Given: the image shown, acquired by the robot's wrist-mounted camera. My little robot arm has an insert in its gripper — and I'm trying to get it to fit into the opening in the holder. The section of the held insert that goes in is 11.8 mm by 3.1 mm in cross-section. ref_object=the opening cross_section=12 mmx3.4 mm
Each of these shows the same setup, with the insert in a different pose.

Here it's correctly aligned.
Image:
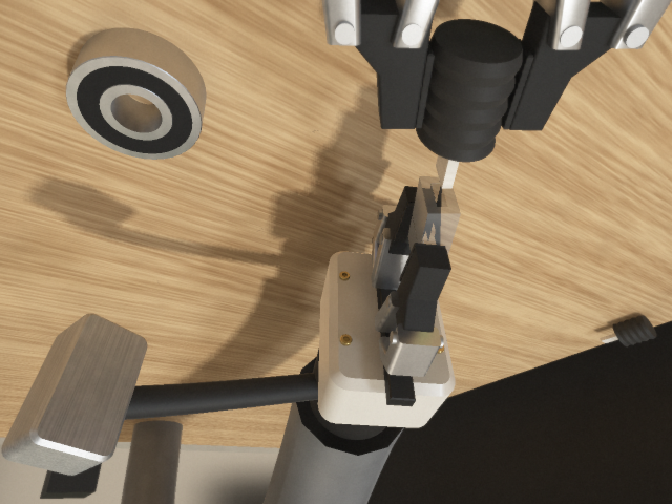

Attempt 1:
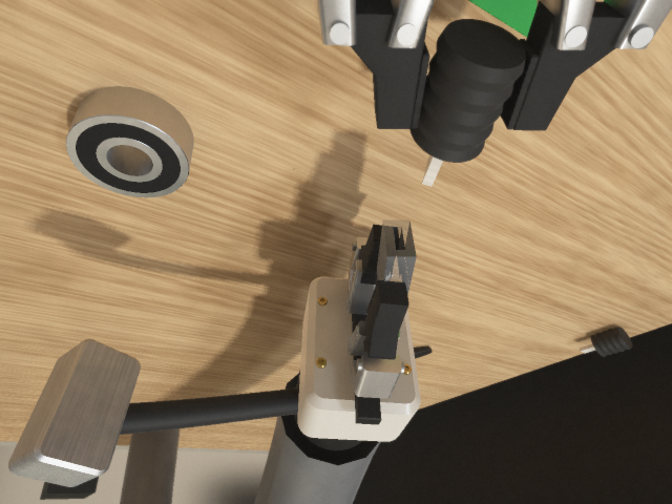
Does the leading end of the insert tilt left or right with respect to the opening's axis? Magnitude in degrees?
Left, 9 degrees
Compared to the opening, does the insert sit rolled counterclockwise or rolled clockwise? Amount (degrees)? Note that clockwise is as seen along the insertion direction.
Clockwise, 16 degrees
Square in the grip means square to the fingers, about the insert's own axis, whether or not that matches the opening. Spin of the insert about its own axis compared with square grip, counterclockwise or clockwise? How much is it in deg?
Clockwise, 16 degrees
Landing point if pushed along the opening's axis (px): x=415, y=238
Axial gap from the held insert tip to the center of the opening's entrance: 29.1 mm

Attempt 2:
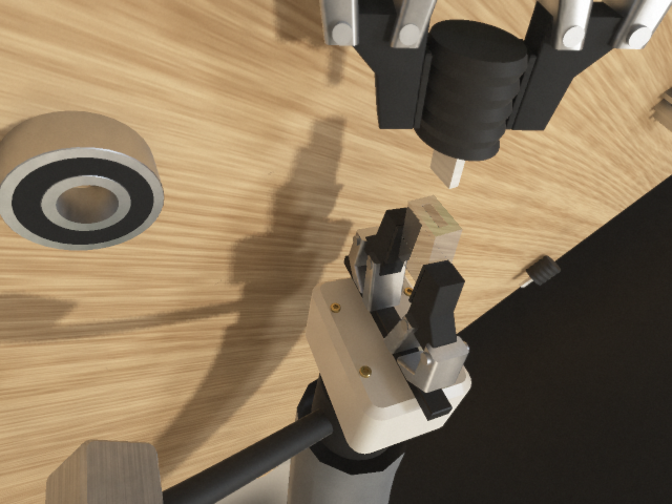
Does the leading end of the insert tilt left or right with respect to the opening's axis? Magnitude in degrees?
0 degrees
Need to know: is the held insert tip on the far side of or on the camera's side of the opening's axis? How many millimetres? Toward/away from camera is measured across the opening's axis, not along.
Far side, 0.1 mm
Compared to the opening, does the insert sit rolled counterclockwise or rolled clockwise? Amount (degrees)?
0 degrees
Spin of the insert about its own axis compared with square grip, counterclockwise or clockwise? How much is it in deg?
Counterclockwise, 21 degrees
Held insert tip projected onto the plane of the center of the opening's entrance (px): x=434, y=214
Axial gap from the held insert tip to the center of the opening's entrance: 15.8 mm
